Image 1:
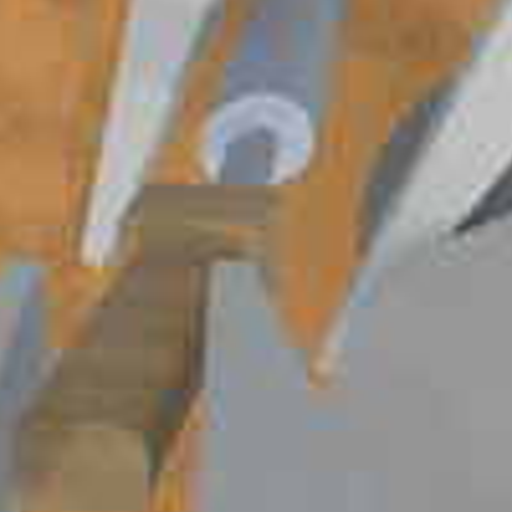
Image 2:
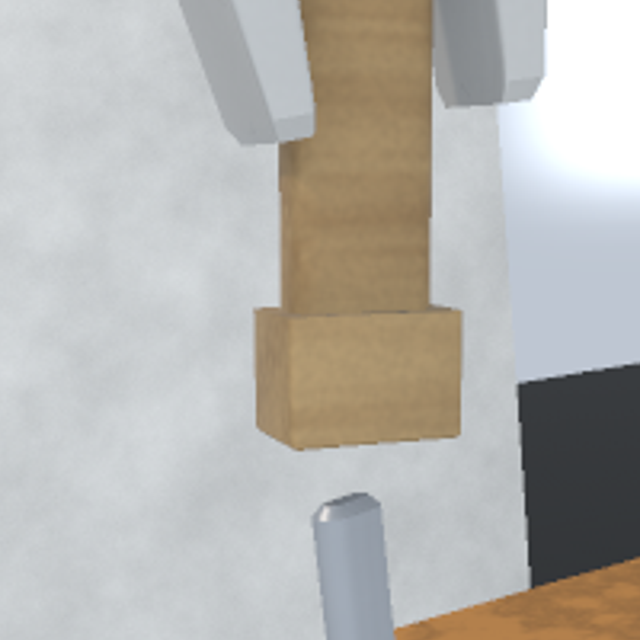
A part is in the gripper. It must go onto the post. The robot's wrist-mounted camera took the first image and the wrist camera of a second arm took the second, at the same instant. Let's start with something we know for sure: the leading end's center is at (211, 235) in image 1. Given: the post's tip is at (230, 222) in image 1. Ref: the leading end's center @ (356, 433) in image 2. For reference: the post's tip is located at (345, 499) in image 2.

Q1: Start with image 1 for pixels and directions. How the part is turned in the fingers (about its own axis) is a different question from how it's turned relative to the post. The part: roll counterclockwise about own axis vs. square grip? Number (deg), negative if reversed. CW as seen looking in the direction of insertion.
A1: 0
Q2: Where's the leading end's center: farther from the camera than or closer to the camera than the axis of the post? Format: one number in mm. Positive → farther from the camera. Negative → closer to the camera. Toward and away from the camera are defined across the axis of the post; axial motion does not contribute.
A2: -0.3
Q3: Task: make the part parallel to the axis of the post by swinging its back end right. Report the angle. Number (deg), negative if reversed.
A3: 5
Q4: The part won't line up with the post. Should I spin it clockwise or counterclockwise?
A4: Spin it 29° counterclockwise.
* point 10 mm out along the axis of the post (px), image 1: (219, 259)
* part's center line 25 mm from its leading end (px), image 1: (155, 332)
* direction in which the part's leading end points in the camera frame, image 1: [0.16, -0.29, 0.94]
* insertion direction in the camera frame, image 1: [0.08, -0.32, 0.95]
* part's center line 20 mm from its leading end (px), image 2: (355, 190)
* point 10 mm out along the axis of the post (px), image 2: (333, 381)
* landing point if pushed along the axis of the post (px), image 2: (363, 498)
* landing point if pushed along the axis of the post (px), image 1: (217, 215)
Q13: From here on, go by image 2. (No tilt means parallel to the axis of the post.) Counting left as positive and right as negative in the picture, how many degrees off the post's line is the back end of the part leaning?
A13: -5°
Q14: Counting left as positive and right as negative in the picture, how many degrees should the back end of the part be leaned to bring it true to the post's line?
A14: 5°
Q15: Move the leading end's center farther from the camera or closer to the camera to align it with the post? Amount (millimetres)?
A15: 0.3 mm farther
